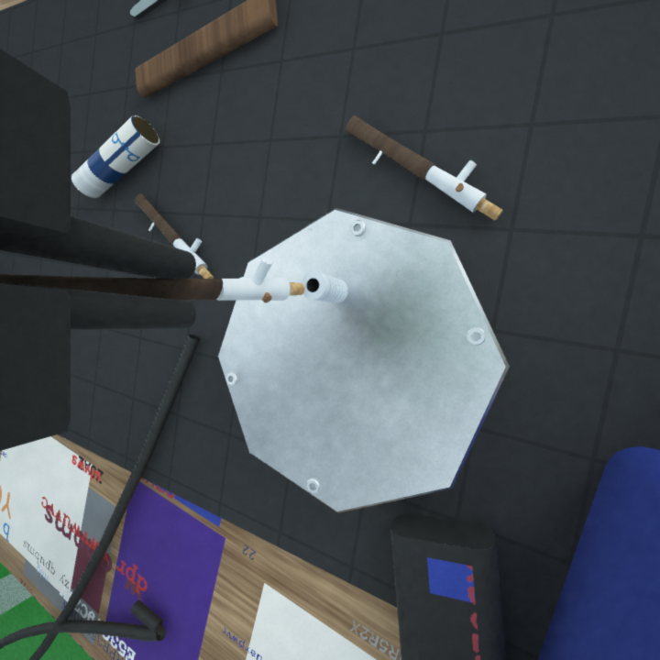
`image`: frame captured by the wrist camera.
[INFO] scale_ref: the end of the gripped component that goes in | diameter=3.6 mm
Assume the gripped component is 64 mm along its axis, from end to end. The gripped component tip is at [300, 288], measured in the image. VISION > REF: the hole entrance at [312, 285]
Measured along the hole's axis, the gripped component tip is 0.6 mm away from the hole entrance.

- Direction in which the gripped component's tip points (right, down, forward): [0.61, -0.09, 0.78]
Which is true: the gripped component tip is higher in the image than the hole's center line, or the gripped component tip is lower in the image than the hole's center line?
Lower
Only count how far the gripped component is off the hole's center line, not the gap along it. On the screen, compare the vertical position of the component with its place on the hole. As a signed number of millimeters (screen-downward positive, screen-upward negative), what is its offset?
+1.9 mm
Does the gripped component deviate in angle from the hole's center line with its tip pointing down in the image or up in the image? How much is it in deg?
Up, 9°
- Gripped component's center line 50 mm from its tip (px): [94, 290]
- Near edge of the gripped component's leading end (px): [304, 290]
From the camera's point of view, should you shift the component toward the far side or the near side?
The near side
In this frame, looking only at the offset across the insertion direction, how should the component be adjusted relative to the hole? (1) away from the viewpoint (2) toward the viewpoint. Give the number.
2
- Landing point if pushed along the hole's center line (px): [301, 289]
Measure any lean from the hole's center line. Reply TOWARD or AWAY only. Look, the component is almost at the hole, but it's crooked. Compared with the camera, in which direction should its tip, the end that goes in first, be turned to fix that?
AWAY
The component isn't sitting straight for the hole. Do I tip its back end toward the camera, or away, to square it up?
Toward
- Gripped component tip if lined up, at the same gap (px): [311, 284]
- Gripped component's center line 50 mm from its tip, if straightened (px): [135, 253]
